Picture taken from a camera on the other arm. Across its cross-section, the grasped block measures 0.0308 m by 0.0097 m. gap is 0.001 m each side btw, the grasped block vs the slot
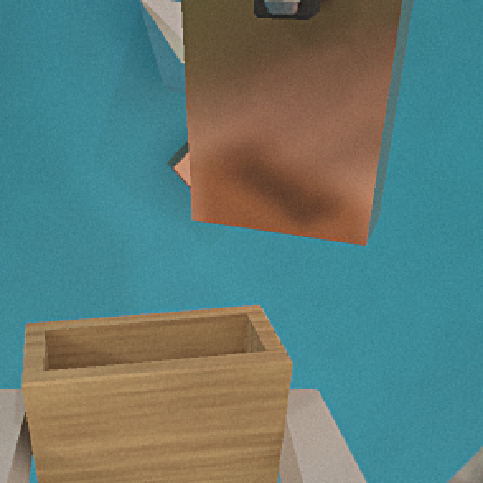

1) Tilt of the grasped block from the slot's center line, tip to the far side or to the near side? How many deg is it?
6° to the far side
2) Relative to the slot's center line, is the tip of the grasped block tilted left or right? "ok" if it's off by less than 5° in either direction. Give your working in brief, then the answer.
Tip at (283, 221)
30 mm back along its center line: (293, 30)
If it were straight, that would be at (303, 26)
The difference has a component of 11.6 px left
At about 6.89 px/mm, that's 11.6 / 6.89 = 1.7 mm
Its rear end leans asin(1.7 / 30) = 3° that way, so its tip points right
Answer: ok
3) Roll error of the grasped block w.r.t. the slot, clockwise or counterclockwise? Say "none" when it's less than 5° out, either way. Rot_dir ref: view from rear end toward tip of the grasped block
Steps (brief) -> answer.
Across its tip, its midline runs from (202, 209) to (372, 233)
Matched to the slot, that would run from (197, 233) to (368, 208)
So it's rolled about 34° clockwise
Answer: clockwise
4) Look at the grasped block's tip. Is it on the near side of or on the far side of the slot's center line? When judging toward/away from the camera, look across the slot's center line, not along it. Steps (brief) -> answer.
Tip at (283, 221), slot at (152, 340)
Gap along the axis ≈ 8.8 mm
Pushed straight in, it lands at (278, 267)
Its miss has a component of 76.5 px to the far side
Scale that way ≈ 2.76 px/mm
Offset = 76.5 / 2.76 = 27.7 mm
Answer: far side
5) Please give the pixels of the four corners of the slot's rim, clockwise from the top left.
(44, 330), (247, 313), (266, 351), (43, 370)
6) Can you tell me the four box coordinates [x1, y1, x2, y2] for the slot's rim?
[43, 313, 266, 370]
